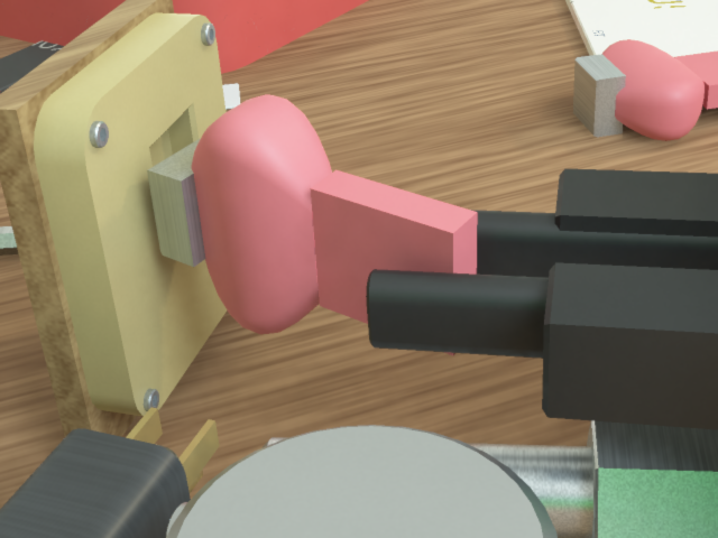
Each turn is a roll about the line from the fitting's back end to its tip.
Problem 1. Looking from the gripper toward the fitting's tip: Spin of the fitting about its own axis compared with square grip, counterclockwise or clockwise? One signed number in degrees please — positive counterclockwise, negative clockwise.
0
